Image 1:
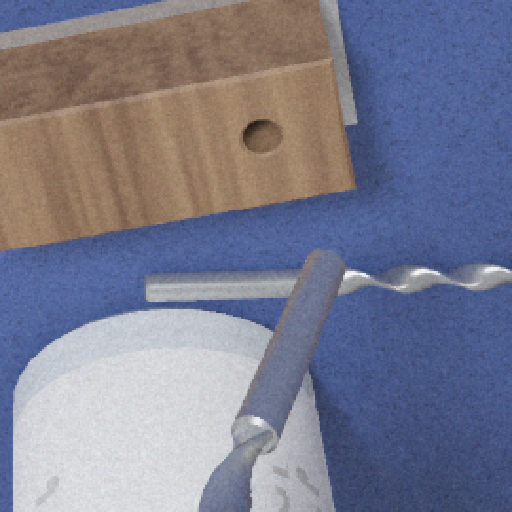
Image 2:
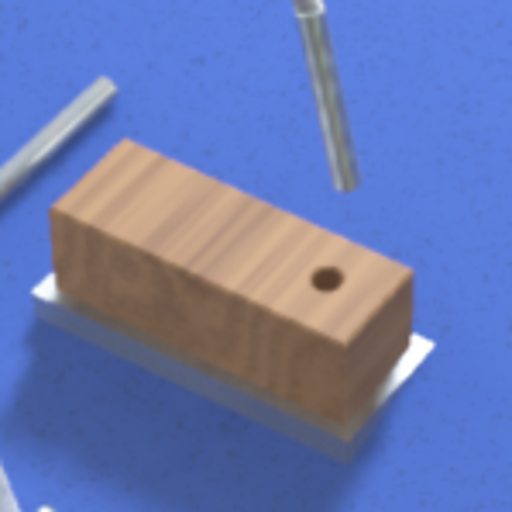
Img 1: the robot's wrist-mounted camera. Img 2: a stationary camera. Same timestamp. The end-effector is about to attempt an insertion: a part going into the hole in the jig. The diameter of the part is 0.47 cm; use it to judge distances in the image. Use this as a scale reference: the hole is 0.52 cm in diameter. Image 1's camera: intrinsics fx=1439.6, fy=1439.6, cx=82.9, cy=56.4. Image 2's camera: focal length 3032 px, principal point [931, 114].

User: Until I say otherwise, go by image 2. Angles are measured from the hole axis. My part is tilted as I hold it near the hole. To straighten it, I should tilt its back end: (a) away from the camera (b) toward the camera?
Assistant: b

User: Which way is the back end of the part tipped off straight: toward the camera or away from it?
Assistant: The back end is tipped away from the camera.

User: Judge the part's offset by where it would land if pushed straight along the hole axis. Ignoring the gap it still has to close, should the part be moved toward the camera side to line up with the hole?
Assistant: No

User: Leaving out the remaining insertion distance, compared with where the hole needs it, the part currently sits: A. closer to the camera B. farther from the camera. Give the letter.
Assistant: A

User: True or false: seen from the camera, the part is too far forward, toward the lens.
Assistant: True

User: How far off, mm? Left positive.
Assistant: -3.3 mm

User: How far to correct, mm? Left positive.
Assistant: 3.3 mm

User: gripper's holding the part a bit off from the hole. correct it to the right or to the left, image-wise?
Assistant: to the left

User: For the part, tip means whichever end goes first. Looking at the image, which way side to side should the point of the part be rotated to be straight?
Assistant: Left
